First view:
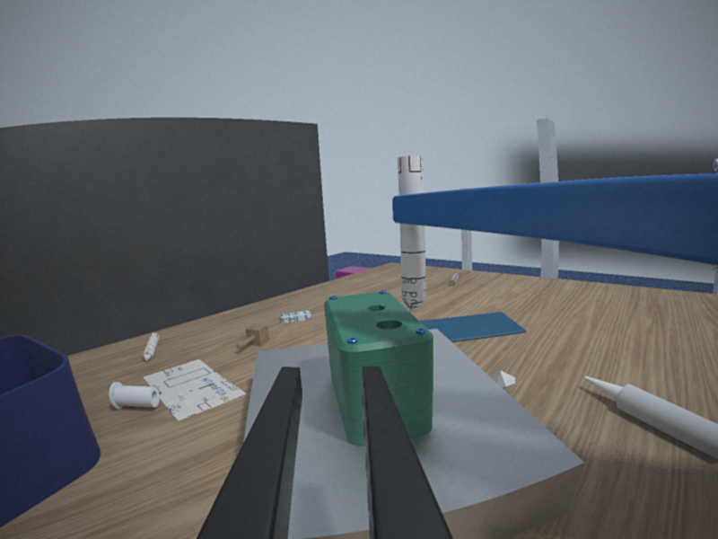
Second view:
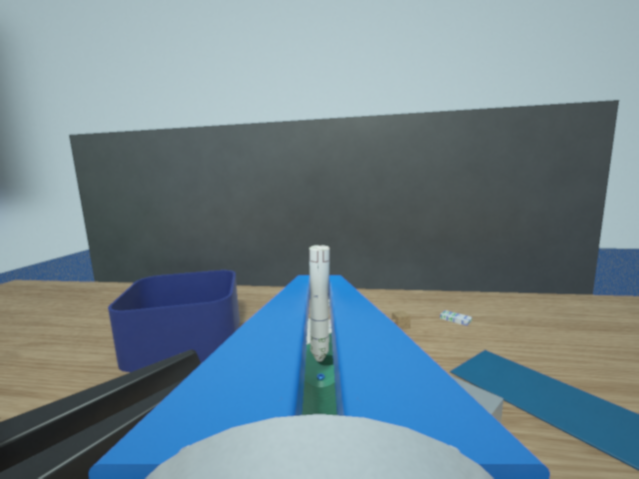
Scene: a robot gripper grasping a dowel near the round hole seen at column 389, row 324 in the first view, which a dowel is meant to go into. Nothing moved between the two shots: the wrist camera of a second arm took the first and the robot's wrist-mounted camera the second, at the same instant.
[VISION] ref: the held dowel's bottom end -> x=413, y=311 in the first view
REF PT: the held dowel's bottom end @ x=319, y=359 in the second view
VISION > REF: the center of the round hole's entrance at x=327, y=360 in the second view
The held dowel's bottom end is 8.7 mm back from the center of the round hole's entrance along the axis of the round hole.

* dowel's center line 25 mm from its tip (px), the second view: x=319, y=314
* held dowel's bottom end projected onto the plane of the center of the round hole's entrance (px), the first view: x=414, y=331
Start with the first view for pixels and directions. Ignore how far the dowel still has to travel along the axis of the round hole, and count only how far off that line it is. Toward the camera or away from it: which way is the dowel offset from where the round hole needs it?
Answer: Toward
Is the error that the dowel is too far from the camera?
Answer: No
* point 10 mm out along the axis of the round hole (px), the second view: x=326, y=343
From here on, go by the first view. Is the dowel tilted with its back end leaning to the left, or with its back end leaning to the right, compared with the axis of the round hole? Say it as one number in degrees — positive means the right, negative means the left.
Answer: 1
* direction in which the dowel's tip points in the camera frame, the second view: [0.00, 0.98, 0.21]
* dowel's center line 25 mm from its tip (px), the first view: x=412, y=248
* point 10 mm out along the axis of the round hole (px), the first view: x=388, y=302
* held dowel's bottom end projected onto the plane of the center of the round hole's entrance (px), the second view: x=320, y=374
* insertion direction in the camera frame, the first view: [0.07, 0.98, 0.18]
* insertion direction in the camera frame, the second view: [0.03, 0.98, 0.20]
